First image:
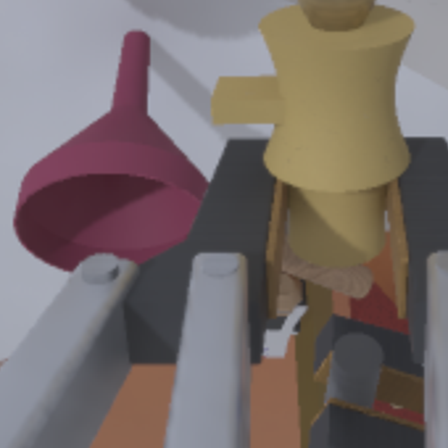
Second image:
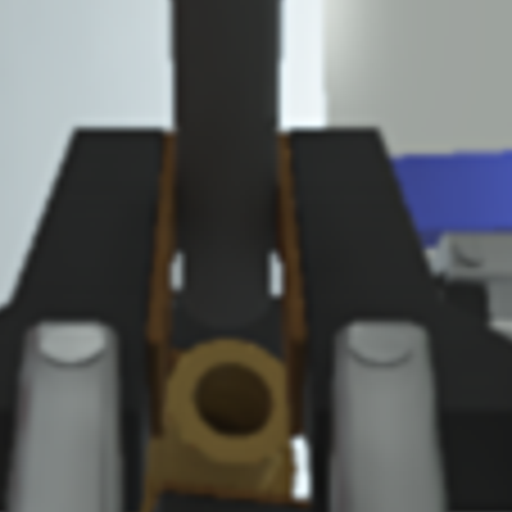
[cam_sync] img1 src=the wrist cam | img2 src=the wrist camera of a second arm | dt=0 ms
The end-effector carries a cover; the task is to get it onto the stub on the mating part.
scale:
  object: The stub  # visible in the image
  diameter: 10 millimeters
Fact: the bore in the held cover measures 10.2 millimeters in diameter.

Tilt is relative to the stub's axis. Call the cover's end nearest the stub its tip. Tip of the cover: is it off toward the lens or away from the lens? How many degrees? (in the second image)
Toward the lens, 6.5°
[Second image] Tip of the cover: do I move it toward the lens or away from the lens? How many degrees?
Away from the lens, 6.5°
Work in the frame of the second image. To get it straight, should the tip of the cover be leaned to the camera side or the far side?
Lean it 6.5° to the far side.
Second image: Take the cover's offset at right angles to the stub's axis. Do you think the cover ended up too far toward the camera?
No
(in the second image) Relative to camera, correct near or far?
Near
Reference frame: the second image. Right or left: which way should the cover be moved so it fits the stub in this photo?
left
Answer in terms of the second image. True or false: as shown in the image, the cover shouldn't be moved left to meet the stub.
False
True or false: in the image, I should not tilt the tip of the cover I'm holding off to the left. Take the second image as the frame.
False
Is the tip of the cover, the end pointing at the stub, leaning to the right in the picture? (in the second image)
Yes
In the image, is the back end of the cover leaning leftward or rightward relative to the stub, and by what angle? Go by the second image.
Leftward, 11.0°
